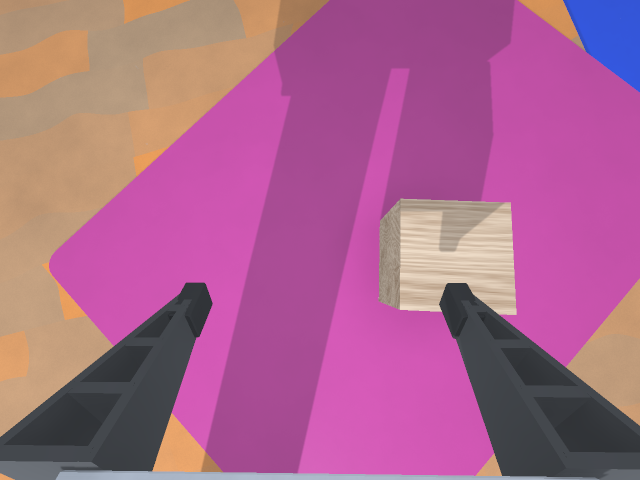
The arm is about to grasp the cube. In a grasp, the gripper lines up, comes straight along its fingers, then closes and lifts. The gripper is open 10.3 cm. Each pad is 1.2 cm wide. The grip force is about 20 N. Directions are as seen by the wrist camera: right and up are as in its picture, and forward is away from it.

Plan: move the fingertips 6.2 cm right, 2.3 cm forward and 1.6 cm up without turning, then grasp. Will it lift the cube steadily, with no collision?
Yes
